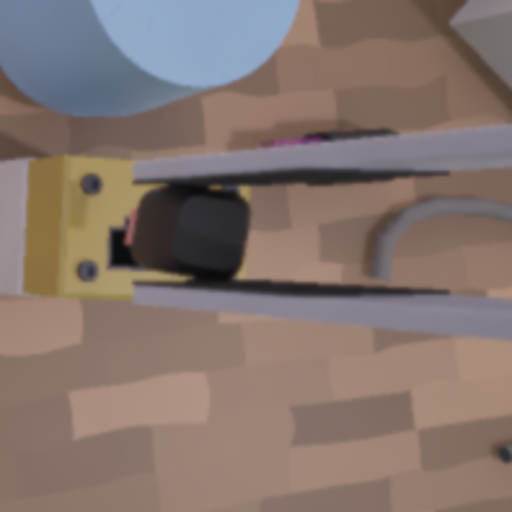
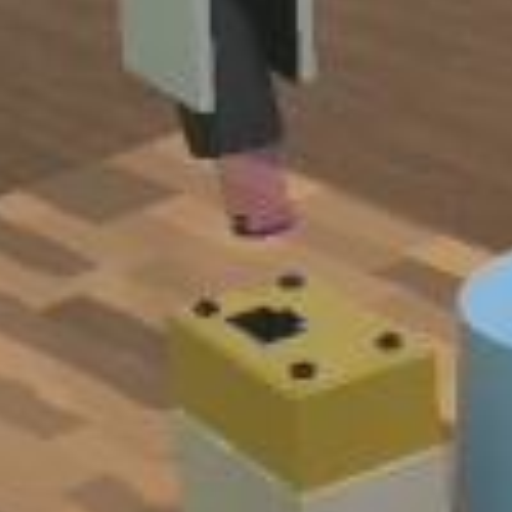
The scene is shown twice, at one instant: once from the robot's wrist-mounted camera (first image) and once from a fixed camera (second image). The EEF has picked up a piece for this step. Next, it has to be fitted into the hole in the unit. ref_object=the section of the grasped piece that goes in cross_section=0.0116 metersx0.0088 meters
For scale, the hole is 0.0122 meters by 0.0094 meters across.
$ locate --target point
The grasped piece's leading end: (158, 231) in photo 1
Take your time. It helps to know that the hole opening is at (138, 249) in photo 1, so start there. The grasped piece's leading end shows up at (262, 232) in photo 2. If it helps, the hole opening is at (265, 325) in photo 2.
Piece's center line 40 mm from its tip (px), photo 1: (208, 233)
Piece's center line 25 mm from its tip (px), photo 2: (223, 90)
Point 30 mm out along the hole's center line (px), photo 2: (250, 163)
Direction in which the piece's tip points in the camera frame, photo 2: [0.22, 0.94, 0.27]
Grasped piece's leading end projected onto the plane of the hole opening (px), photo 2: (269, 311)
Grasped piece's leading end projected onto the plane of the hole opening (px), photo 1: (120, 231)

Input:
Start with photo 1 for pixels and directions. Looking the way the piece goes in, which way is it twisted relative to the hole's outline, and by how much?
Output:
Clockwise, 7°

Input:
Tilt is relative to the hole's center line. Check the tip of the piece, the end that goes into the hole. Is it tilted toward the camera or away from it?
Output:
Away from it

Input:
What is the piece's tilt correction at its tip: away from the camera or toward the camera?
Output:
The tip needs 19° toward the camera.

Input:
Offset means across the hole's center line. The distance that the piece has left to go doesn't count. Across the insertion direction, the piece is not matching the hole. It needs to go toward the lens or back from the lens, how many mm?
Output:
Back from the lens, 4 mm.

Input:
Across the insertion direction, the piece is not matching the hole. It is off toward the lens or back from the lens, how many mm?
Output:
Toward the lens, 4 mm.

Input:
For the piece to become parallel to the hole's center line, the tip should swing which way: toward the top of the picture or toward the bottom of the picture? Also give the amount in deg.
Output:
Down, 1°
